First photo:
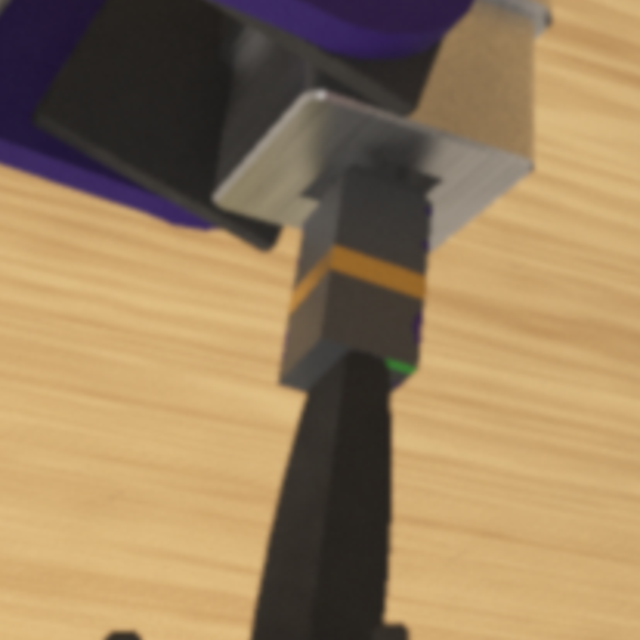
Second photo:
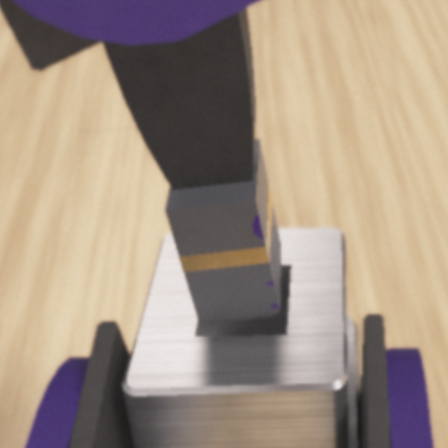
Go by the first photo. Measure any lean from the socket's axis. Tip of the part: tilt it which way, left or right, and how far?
2° to the left
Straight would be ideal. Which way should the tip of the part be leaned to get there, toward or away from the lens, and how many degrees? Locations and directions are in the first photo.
Toward the lens, 7°
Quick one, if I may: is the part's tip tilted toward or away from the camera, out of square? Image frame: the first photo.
Away
